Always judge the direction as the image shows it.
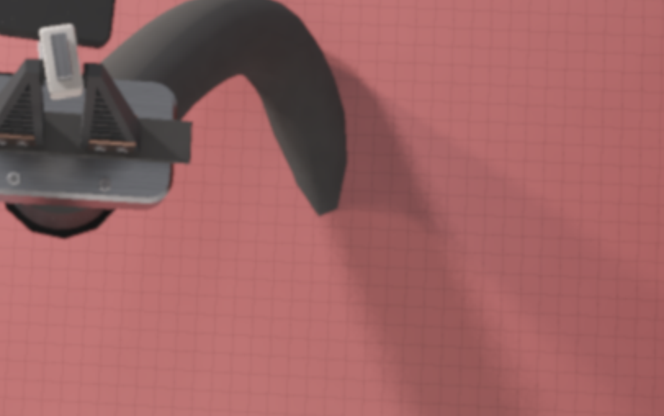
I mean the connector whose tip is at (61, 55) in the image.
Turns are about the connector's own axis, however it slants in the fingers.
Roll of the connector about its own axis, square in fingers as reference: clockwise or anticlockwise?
Anticlockwise
